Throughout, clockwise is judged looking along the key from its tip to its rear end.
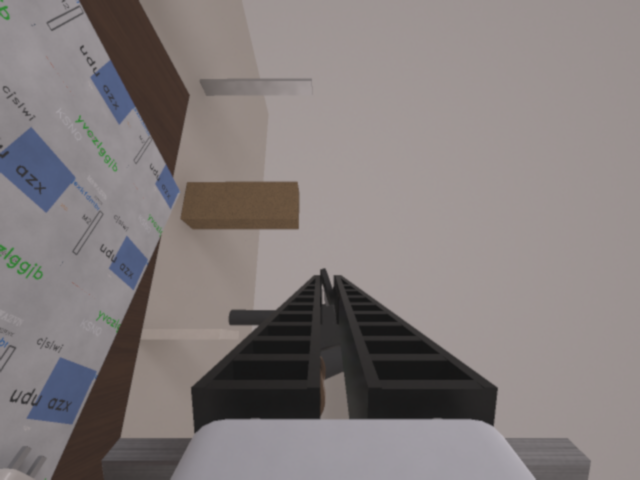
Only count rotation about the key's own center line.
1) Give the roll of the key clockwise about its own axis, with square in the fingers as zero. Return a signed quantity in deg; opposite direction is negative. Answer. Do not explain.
17
